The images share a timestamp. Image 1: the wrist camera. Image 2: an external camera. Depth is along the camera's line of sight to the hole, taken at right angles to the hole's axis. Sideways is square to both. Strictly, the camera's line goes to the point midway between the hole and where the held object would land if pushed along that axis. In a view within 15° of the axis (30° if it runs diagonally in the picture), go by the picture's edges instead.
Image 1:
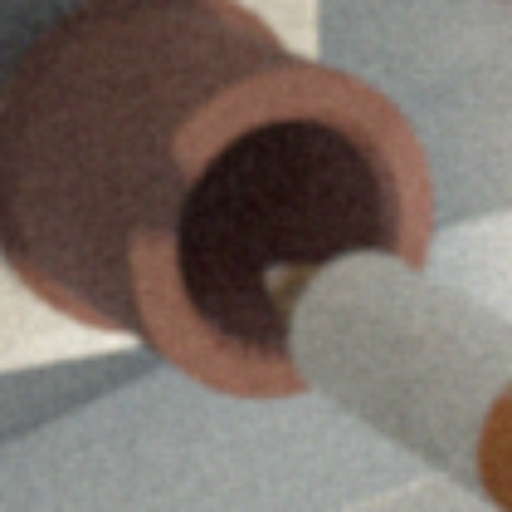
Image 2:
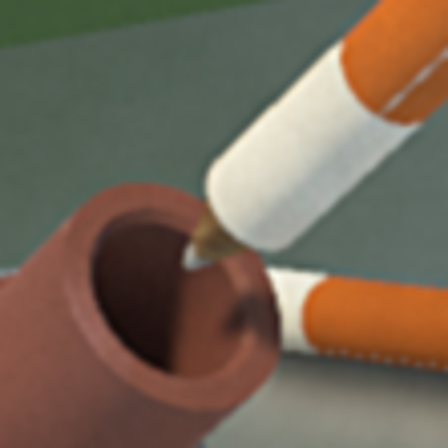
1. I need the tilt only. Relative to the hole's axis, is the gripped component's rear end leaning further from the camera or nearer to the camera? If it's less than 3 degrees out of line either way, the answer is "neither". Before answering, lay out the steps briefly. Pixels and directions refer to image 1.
If it were straight, the gripped component would be seen about 32° from end-on
It's seen about 32° from end-on
Its rear end leans 32 - 32 = 0°
=> neither

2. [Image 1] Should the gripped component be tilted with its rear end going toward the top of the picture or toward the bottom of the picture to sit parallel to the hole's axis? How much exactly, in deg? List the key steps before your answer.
Leading end at (271, 276)
20 mm back along its center line: (406, 355)
If it were straight, that would be at (406, 356)
The difference has a component of 0.3 px toward the top of the picture
At about 14.72 px/mm, that's 0.3 / 14.72 = 0.0 mm
Its rear end leans asin(0.0 / 20) = 0° that way
=> 0 degrees

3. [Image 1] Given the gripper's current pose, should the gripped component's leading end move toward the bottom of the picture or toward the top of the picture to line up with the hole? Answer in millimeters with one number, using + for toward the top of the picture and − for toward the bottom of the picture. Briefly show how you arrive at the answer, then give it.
Leading end at (271, 276), hole at (287, 236)
Gap along the axis ≈ 1.5 mm
Pushed straight in, it lands at (262, 270)
Its miss has a component of 41.9 px toward the bottom of the picture
Scale that way ≈ 13.38 px/mm
Offset = 41.9 / 13.38 = 3.1 mm
=> 3.1
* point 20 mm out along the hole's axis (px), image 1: (422, 312)
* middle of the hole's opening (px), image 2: (173, 294)
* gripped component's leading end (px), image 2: (188, 264)
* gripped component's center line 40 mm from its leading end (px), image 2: (399, 64)
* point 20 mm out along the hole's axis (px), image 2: (274, 198)
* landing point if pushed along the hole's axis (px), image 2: (181, 271)
